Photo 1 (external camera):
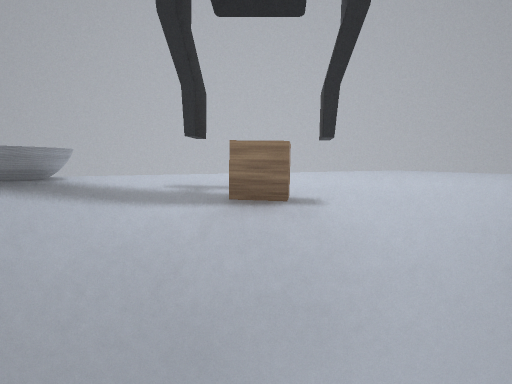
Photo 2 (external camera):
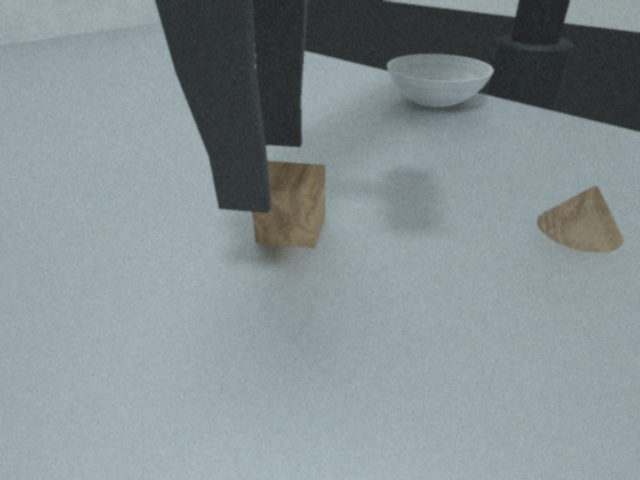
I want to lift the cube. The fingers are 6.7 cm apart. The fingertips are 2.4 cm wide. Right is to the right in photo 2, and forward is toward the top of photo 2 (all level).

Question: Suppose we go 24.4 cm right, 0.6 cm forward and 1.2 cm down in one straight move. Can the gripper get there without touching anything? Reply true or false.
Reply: true
